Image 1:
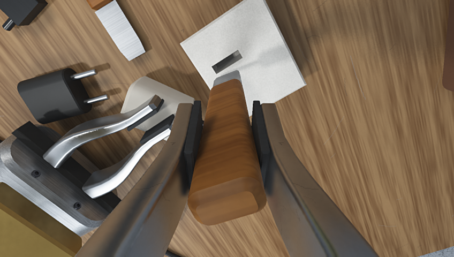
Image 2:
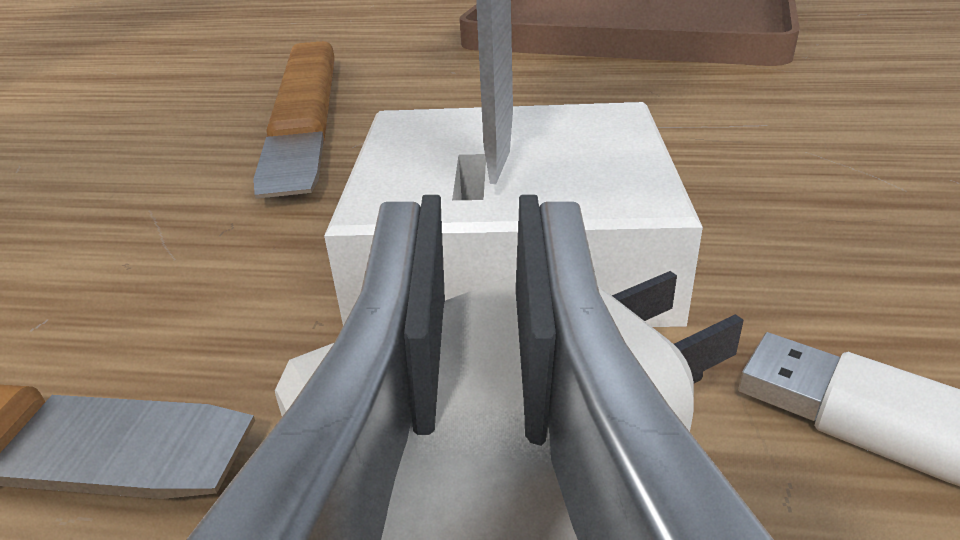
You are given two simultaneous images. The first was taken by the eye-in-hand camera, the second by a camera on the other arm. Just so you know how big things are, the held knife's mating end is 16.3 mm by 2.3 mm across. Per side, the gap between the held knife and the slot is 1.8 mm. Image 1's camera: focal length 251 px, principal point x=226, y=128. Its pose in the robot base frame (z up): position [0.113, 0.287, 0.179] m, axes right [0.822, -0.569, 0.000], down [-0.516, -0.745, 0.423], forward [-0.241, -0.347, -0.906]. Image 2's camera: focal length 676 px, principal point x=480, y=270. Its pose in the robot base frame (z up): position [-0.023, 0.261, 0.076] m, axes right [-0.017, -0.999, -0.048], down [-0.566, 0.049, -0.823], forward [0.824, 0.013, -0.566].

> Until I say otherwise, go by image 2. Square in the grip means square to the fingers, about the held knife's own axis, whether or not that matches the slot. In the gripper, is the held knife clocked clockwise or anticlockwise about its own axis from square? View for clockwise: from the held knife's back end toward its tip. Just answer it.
Anticlockwise
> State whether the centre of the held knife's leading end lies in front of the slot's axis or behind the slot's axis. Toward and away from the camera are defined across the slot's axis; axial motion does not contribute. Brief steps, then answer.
Tip at x=500, y=167, slot at x=470, y=175
Gap along the axis ≈ 3.5 mm
Pushed straight in, it lands at x=500, y=183
Its miss has a component of 9.5 px toward the viewer
Scale that way ≈ 2.36 px/mm
Offset = 9.5 / 2.36 = 4.0 mm
So: In front
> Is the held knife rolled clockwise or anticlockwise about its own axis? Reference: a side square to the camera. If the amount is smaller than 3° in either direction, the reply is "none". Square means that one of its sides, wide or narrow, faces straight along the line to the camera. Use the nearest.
Clockwise
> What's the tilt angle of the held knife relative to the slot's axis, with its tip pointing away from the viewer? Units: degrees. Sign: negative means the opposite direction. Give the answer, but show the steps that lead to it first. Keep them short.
If it were straight, the held knife would be seen about 64° from end-on
It's seen about 64° from end-on
Its back end leans 64 - 64 = 0°
So: 0
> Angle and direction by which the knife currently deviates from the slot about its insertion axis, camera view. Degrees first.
10° clockwise
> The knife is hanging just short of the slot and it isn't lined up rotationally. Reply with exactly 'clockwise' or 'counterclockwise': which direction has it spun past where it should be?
clockwise
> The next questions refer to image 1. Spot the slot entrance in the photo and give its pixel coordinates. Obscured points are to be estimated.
x=226, y=62
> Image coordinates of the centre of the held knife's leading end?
x=227, y=74
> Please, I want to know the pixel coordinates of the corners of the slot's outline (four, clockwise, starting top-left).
x=211, y=66, x=238, y=49, x=242, y=57, x=216, y=74
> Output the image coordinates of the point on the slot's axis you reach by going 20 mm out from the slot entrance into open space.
x=226, y=68
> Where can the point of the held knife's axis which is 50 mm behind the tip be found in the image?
x=227, y=99
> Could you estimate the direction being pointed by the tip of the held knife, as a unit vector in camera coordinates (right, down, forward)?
[0.00, -0.42, 0.91]
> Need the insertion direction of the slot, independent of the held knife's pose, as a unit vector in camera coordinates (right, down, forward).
[0.00, -0.42, 0.91]
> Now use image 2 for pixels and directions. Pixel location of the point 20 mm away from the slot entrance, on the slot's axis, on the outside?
x=463, y=75
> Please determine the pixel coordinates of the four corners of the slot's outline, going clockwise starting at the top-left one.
x=458, y=154, x=486, y=153, x=483, y=199, x=451, y=200
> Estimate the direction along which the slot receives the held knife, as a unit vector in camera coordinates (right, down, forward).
[0.05, 0.82, 0.57]
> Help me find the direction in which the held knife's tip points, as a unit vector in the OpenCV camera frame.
[0.05, 0.82, 0.57]
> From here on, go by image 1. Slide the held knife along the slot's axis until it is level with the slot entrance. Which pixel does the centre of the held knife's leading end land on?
x=227, y=73
